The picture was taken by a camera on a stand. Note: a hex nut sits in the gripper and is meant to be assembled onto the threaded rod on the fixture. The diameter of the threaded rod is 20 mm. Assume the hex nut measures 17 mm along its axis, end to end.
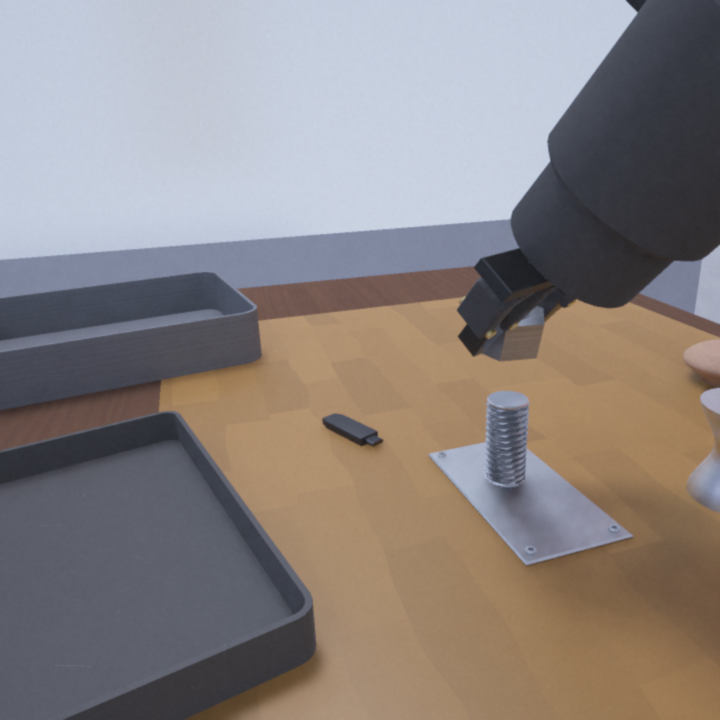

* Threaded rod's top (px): (508, 398)
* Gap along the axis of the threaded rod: 25.8 mm
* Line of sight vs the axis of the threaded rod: 66 degrees
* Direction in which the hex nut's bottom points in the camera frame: [-0.08, 0.88, 0.46]
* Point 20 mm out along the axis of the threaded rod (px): (509, 358)
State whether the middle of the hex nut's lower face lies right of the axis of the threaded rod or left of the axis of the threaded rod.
Left
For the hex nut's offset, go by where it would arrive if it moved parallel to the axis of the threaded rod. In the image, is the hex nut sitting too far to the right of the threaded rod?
No
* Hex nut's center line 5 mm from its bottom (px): (502, 334)
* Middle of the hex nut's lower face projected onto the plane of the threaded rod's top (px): (499, 395)
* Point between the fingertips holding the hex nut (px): (498, 333)
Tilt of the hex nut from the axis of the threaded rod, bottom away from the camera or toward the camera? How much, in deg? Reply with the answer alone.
6 degrees away
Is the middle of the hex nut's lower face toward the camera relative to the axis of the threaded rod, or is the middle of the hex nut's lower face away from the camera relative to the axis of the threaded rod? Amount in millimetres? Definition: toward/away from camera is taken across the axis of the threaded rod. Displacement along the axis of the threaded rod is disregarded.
3.2 mm away
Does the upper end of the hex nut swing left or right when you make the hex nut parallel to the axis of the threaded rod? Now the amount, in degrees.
8 degrees left
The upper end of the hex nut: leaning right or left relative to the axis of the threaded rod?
Right
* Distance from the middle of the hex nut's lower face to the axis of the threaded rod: 5.3 mm
